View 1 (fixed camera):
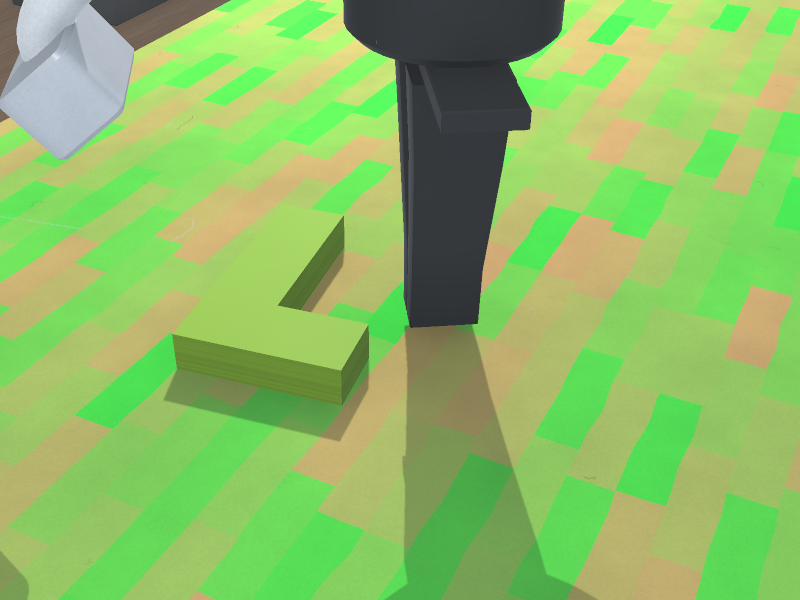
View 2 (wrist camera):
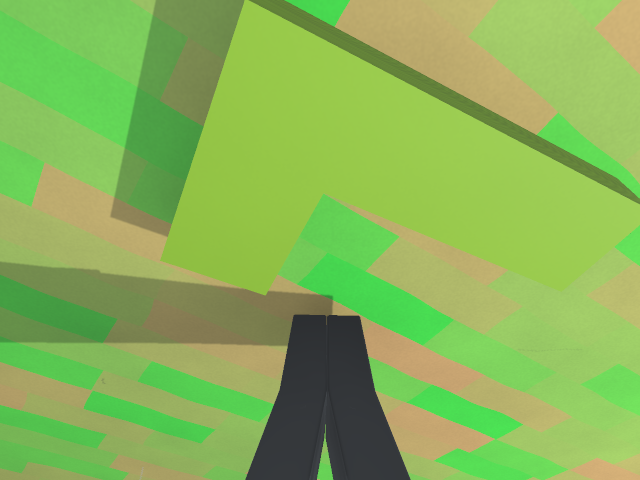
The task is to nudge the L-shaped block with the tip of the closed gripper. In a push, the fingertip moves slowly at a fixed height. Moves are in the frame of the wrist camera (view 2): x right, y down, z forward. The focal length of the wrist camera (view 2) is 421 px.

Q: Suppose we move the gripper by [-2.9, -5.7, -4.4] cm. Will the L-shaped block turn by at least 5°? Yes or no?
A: Yes

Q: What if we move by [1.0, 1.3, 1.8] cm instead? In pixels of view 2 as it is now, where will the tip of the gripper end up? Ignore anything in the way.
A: [353, 366]

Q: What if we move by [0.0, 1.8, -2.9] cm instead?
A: [327, 451]

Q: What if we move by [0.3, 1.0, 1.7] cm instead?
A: [333, 360]

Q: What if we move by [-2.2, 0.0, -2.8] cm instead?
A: [230, 372]

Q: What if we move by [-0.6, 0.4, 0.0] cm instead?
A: [306, 354]
